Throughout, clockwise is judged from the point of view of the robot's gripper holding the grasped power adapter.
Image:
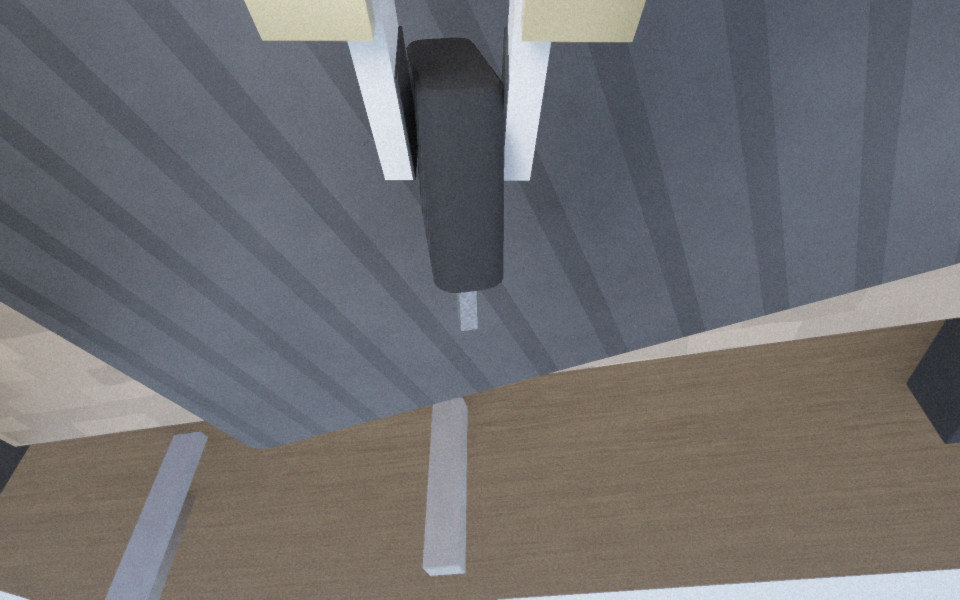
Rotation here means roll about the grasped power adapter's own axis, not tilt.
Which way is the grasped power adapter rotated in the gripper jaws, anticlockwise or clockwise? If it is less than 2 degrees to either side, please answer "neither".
anticlockwise

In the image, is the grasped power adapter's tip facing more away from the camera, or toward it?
away
